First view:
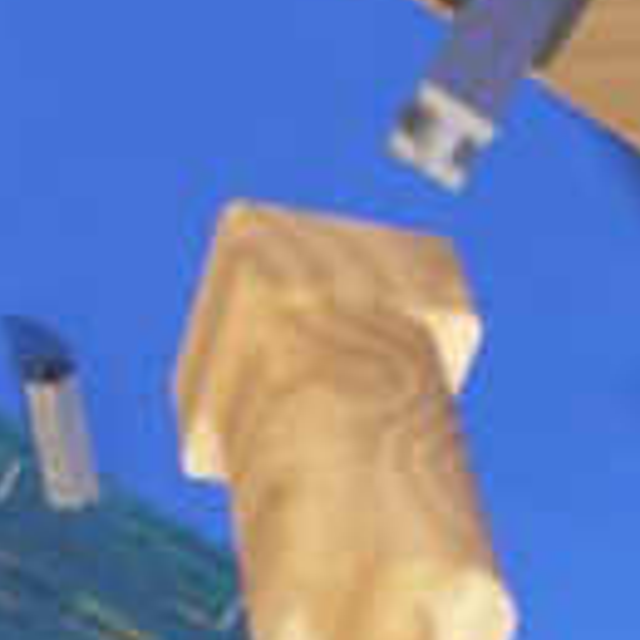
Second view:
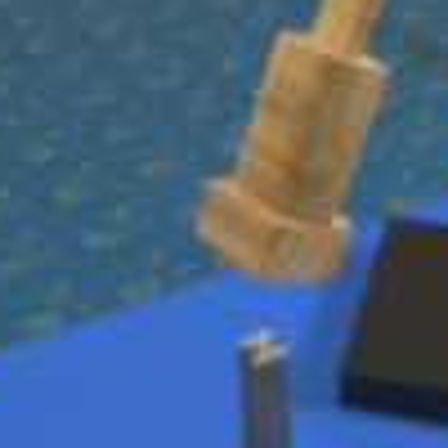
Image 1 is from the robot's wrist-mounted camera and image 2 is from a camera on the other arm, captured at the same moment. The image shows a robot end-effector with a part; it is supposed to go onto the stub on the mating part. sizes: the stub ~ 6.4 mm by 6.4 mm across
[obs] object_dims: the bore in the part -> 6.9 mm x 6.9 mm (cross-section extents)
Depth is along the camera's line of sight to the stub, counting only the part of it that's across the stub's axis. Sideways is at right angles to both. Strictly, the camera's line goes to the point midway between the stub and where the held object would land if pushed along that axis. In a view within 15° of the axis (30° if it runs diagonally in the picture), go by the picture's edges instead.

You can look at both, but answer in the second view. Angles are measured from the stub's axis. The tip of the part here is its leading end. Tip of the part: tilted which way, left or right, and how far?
19° to the left

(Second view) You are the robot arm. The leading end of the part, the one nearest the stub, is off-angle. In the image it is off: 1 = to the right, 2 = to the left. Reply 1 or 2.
2

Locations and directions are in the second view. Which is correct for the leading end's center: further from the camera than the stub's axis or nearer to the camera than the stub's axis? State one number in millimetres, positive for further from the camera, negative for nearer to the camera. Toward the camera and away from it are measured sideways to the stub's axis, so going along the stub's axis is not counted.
-4.3

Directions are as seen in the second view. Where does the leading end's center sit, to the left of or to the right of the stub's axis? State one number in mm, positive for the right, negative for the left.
+0.5

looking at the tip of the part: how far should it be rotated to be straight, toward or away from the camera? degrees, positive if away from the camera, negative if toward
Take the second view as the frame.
+16°

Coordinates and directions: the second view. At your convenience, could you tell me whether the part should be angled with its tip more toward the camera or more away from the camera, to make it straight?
Away

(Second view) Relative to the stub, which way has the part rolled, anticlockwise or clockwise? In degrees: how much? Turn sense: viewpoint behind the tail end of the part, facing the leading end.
anticlockwise, 10 degrees

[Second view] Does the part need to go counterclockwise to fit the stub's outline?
No

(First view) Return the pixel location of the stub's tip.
(435, 143)

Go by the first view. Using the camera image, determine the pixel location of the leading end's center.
(312, 313)

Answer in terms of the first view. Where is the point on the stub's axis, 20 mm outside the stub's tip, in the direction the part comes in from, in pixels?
(361, 278)

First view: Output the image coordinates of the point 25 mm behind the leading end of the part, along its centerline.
(370, 579)

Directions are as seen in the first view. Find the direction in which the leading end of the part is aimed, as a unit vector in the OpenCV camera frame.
[-0.19, -0.74, 0.64]

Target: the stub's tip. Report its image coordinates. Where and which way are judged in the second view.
(262, 343)

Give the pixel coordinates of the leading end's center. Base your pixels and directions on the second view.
(263, 256)

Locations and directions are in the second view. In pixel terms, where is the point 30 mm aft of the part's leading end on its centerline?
(331, 60)

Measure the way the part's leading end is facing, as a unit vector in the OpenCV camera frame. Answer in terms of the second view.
[-0.29, 0.89, 0.34]

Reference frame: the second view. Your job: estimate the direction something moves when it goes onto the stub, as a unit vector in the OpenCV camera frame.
[0.05, 0.80, 0.60]

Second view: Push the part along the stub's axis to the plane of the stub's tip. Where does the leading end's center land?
(266, 360)

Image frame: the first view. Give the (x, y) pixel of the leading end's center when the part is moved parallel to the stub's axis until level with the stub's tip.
(392, 173)
